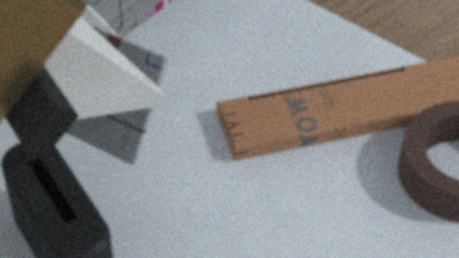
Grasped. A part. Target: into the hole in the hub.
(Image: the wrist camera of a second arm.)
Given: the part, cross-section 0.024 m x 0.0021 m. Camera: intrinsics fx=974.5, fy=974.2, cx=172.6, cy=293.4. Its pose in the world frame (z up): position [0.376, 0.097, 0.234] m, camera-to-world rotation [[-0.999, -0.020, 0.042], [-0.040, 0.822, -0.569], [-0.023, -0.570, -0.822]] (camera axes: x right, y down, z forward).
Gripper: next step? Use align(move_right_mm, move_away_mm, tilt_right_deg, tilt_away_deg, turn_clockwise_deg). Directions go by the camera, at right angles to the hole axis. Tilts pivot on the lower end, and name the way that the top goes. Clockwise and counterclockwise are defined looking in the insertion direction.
align(-15.1, -12.1, -23, -25, 29)

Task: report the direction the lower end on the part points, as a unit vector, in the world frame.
[0.30, 0.47, -0.83]

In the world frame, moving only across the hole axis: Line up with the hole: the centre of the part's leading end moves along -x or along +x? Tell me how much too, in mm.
+x, 12.3 mm

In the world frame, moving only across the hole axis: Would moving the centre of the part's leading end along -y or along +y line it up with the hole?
+y

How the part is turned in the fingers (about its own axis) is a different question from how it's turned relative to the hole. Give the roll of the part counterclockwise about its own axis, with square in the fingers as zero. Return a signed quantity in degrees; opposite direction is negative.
25

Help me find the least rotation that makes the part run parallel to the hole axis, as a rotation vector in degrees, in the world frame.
[-28, 18, 0]

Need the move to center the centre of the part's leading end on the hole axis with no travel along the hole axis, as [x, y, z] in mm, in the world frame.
[12.3, 15.0, 0.0]
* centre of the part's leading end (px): (99, 148)
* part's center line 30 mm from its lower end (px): (128, 48)
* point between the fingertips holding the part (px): (132, 66)
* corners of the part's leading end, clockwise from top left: (64, 132), (67, 131), (135, 164), (132, 165)
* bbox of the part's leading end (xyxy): [64, 131, 135, 165]
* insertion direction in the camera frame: [0.02, 0.57, 0.82]
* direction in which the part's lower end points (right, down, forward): [-0.29, 0.85, 0.43]
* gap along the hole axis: 0.9 mm
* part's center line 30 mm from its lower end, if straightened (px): (89, 69)
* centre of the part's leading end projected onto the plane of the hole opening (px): (99, 150)
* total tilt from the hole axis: 34°
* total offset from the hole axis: 19.3 mm
